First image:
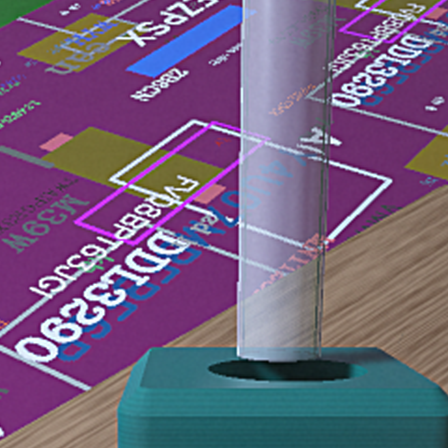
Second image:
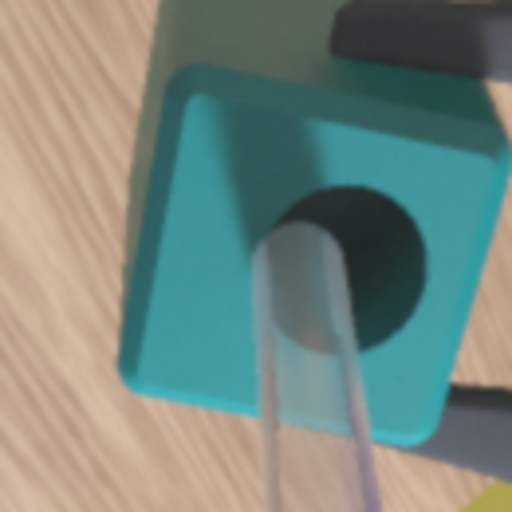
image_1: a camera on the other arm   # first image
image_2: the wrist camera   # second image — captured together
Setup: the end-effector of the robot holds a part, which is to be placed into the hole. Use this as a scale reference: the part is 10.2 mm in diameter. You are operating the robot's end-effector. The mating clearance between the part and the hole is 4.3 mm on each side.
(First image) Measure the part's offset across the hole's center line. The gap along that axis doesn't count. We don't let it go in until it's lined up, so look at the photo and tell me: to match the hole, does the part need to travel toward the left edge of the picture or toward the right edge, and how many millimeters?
Toward the right edge, 1 mm
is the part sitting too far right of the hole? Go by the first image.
no
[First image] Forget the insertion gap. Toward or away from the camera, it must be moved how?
Toward the camera
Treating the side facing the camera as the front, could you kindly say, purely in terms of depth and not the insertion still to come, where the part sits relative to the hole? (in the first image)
Behind it
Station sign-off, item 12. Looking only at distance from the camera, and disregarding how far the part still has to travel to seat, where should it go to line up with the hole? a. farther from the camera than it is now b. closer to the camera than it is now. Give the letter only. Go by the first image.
b
